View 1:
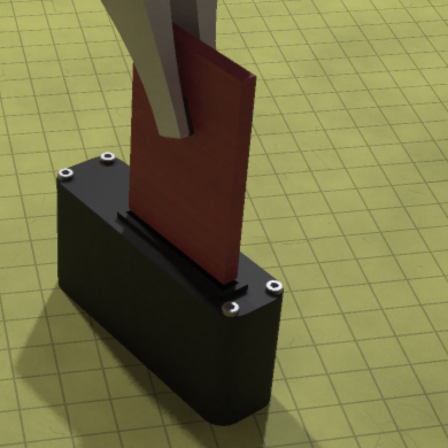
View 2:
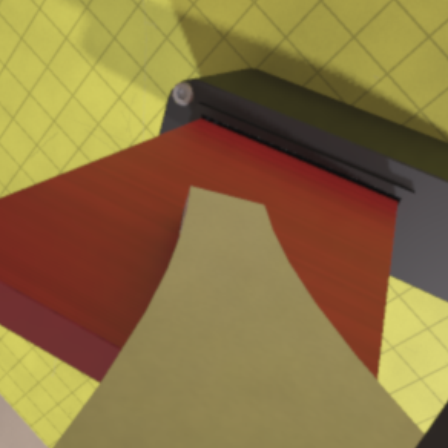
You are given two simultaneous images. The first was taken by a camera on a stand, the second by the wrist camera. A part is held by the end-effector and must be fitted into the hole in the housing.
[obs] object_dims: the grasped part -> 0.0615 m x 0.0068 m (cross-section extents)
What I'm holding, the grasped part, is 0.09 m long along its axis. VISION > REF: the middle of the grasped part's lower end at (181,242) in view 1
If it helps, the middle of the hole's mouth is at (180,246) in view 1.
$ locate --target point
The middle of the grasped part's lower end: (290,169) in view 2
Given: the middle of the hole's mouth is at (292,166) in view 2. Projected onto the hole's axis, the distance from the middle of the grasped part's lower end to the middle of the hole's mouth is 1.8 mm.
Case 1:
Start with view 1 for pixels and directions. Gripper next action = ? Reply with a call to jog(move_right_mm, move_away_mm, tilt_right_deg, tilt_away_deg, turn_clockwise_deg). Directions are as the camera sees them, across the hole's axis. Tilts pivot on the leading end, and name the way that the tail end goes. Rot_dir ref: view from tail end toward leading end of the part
jog(-0.1, -0.3, 0, 0, 0)

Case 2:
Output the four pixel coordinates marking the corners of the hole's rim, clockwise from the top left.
(126,212), (141,205), (238,282), (223,290)

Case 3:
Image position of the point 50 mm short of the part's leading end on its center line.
(187,136)

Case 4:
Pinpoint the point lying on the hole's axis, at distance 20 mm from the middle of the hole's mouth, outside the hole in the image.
(183,205)

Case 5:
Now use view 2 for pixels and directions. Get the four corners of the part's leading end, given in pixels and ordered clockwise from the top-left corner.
(200,118), (397,202), (387,223), (195,139)

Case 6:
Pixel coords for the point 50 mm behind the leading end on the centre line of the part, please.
(228,235)

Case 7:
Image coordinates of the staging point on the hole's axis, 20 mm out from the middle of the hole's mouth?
(273,186)

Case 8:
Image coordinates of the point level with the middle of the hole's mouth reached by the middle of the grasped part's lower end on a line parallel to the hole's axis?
(292,167)

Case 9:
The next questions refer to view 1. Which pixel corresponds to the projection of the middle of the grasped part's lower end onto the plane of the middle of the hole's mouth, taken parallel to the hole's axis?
(180,246)
